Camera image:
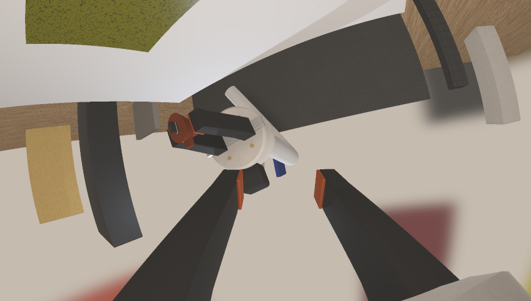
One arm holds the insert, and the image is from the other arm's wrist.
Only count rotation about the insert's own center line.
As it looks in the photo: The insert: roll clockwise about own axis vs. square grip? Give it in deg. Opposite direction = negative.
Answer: 7

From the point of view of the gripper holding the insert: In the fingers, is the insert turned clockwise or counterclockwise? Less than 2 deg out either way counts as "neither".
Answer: counterclockwise
